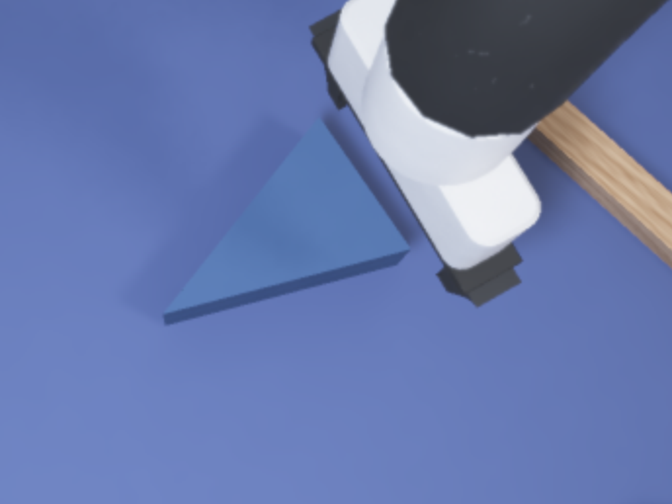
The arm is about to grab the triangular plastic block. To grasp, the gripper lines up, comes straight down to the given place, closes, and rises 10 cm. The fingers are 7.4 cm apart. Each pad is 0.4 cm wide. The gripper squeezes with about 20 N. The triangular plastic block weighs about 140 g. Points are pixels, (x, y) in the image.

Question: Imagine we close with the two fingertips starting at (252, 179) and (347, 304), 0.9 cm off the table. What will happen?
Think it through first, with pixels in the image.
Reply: Way in: clear.
The fingers overlap it by 2.9 cm from their tips.
Width at the pads: 5.0 cm
Once gripped, the pads press on it about 20° from head-on.
Weight: about 140 g
Center of mass: (294, 234), 0.2 cm horizontally from the middle of where it's gripped
The pads can hold that.
Answer: It's held firmly, and lifts cleanly.
